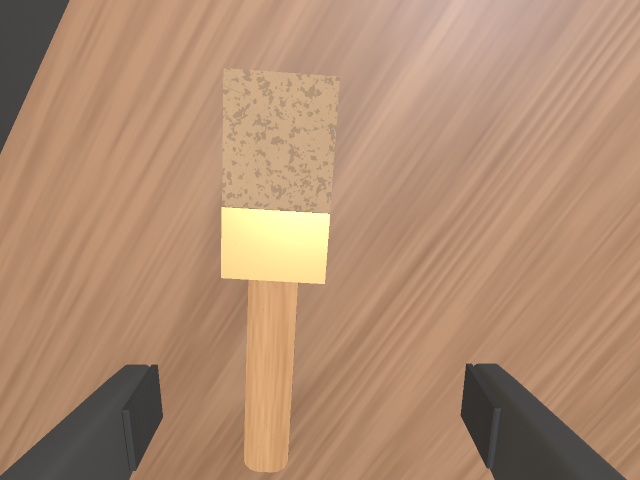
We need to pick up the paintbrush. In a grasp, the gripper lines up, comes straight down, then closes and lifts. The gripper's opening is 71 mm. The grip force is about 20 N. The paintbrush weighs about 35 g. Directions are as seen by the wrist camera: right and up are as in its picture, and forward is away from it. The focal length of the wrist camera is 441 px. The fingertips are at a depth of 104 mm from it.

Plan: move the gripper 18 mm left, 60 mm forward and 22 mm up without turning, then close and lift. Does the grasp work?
Yes.
